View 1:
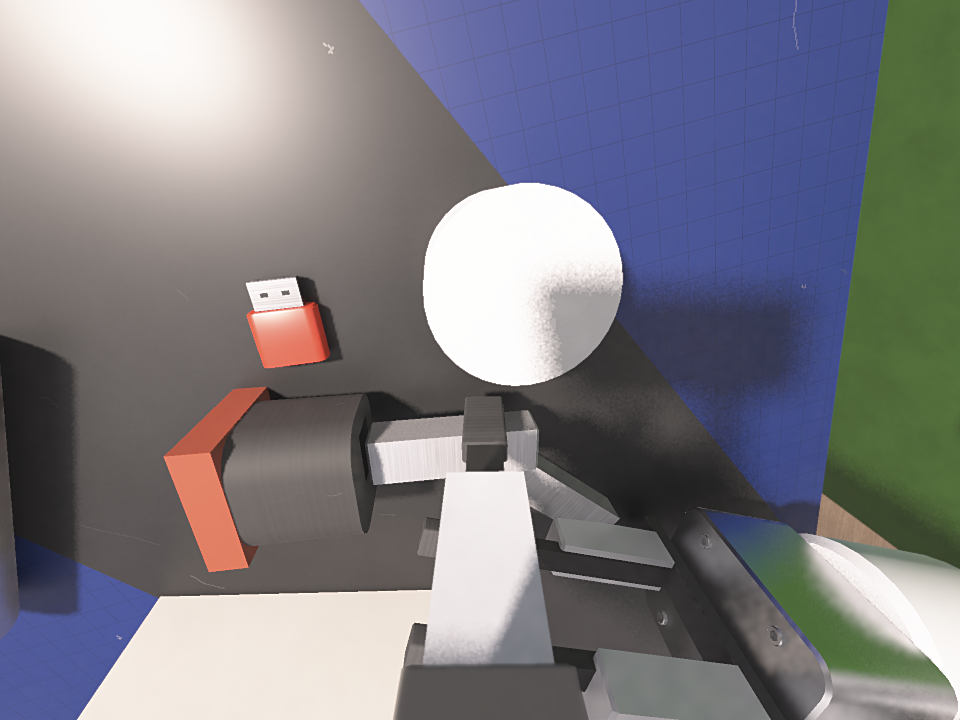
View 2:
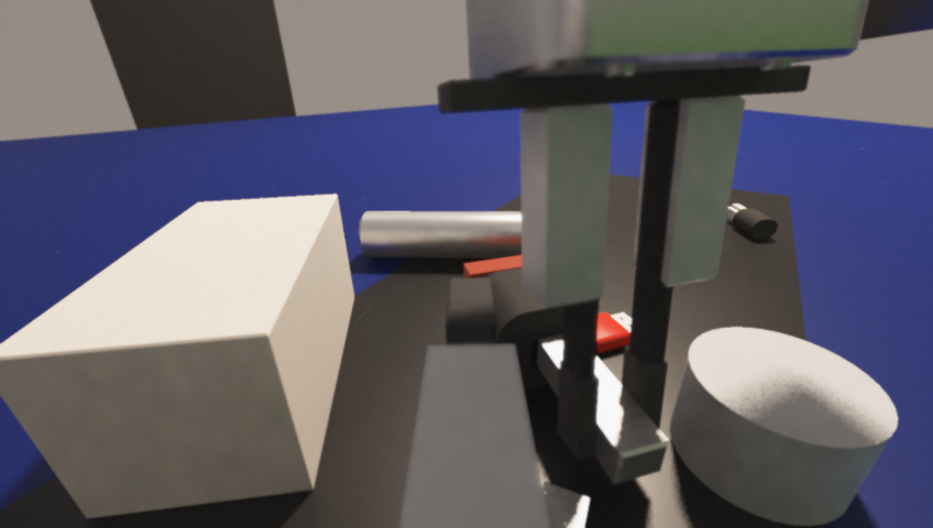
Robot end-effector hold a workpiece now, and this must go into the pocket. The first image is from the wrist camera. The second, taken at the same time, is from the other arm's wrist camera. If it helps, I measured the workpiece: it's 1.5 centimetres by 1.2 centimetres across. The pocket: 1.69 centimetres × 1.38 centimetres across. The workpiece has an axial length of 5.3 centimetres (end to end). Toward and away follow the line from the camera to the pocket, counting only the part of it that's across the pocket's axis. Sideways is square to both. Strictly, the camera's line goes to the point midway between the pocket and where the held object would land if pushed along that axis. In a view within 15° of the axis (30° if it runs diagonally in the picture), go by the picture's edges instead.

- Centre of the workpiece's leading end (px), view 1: (369, 453)
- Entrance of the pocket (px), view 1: (365, 447)
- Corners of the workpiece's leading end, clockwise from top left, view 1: (369, 426), (374, 460), (370, 480), (364, 445)
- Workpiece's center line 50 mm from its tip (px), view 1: (525, 439)
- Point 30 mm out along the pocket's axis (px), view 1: (458, 439)
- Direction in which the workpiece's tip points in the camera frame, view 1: [-0.99, 0.06, -0.11]
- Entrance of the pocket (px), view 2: (551, 352)
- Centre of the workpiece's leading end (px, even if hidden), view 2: (555, 347)
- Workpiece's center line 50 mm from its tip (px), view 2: (636, 455)
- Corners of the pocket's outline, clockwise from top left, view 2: (532, 342), (572, 334), (569, 362), (530, 370)
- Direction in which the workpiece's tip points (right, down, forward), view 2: [-0.27, -0.43, 0.86]
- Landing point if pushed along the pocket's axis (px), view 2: (552, 344)
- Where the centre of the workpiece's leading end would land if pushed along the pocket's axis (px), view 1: (363, 453)
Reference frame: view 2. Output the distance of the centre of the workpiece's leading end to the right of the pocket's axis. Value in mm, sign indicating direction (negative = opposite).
2.3
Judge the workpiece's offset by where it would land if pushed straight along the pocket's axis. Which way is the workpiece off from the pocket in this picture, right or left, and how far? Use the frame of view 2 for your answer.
Right, 2.3 mm
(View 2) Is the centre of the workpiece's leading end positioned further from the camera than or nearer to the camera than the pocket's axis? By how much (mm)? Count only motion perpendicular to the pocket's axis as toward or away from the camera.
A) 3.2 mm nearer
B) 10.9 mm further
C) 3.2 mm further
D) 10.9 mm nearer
A
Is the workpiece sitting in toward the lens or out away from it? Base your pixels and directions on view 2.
in
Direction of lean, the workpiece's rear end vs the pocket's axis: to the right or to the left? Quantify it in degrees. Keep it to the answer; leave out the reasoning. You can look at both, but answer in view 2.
0°
